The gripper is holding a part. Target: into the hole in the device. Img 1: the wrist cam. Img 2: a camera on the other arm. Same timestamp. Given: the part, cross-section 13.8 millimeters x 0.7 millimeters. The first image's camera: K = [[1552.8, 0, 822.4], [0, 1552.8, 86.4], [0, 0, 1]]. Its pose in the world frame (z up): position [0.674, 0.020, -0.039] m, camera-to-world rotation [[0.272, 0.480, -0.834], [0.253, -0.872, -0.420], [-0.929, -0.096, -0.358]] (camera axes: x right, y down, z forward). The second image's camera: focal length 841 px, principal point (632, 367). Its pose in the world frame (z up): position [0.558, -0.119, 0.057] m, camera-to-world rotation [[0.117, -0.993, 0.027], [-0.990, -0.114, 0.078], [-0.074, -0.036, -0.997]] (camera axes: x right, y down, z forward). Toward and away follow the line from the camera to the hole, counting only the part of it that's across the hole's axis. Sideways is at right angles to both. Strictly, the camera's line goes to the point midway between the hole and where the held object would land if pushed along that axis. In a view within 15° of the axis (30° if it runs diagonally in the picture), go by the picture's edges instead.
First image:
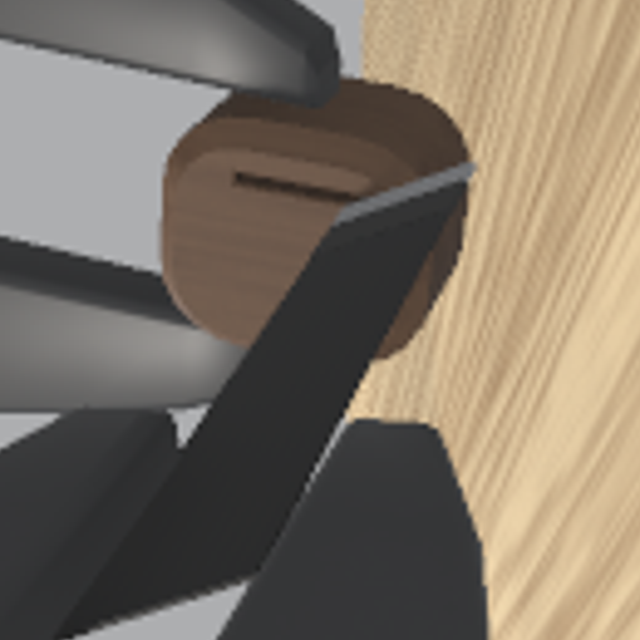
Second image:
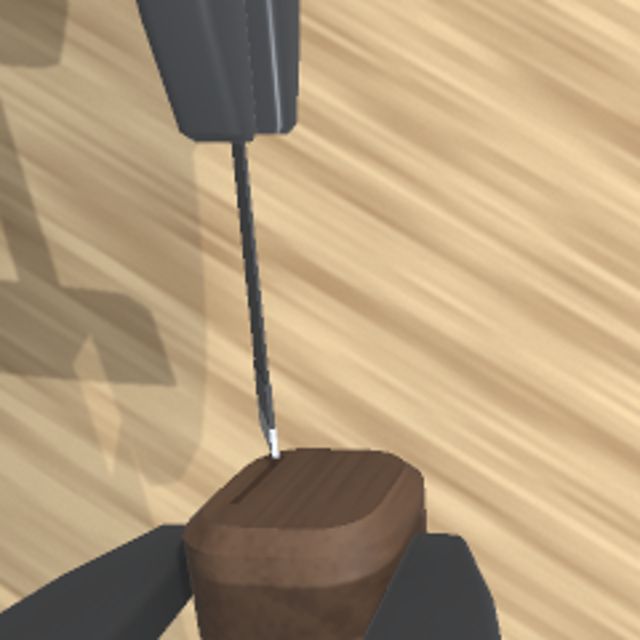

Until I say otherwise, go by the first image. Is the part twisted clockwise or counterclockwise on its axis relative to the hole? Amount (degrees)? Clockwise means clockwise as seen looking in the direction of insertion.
31° counterclockwise
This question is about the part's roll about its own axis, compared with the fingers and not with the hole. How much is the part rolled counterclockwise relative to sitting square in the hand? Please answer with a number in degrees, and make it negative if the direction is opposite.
22
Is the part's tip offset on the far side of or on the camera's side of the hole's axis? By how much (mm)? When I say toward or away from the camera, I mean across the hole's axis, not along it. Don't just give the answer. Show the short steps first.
The first image: tip at (409, 187), hole at (308, 192)
The second image: tip at (268, 440), hole at (258, 477)
Let g be the gap along the axis, d the offset away from the first image's camera, and s the offset to the right in the first image
s ≈ 7.2 mm
In the first image it looks -6.0 mm out along the axis: 0.54 g + 0.84 d - 0.04 s = -6.0
In the second image it looks 4.9 mm out along the axis: 0.91 g - 0.34 d + 0.23 s = 4.9
Solving: g = 0.8 mm, d = -7.3 mm
Answer: 7.3 mm to the camera's side
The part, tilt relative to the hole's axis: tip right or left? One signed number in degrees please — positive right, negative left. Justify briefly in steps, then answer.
Tip at (409, 187)
50 mm back along its center line: (210, 516)
If it were straight, that would be at (180, 510)
The difference has a component of 26.6 px right
At about 15.56 px/mm, that's 26.6 / 15.56 = 1.7 mm
Its rear end leans asin(1.7 / 50) = 2° that way, so its tip points left
Answer: -2
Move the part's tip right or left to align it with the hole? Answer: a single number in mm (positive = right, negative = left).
-7.2
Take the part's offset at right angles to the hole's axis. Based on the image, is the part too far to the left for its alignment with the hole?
No
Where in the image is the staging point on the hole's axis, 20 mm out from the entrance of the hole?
(223, 293)
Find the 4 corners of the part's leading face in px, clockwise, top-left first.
(343, 207), (473, 160), (477, 167), (346, 213)
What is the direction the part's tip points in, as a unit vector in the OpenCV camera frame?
[0.01, -0.37, 0.93]
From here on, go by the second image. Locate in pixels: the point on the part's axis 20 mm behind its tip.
(254, 300)
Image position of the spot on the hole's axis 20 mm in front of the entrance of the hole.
(239, 328)
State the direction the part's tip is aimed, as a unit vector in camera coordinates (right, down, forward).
[-0.02, 0.96, 0.28]
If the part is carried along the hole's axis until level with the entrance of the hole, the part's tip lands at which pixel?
(269, 445)
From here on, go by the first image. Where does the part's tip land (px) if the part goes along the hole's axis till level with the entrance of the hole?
(412, 183)
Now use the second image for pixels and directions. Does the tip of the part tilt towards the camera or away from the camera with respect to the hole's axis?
towards
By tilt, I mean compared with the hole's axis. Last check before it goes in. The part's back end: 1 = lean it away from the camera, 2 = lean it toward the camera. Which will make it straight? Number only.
2
